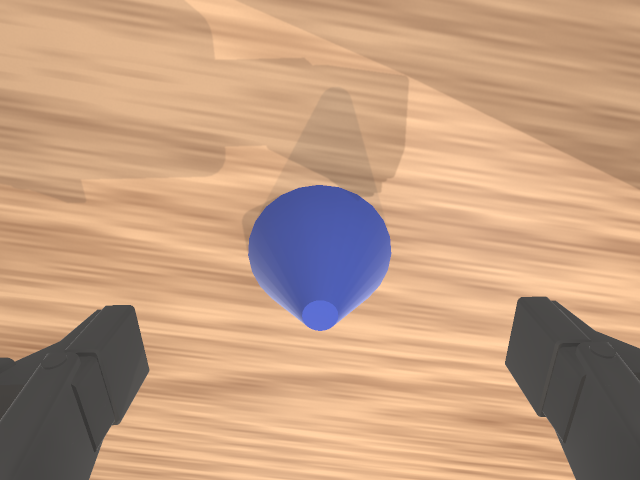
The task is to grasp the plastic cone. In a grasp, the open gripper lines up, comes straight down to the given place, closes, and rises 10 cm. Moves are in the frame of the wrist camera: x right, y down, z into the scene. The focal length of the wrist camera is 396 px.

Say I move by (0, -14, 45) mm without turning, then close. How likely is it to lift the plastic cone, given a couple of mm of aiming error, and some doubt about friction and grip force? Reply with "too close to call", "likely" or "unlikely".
too close to call

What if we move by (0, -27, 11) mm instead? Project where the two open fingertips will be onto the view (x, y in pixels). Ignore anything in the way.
(159, 240) and (492, 233)

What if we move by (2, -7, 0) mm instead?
(151, 312) and (518, 304)
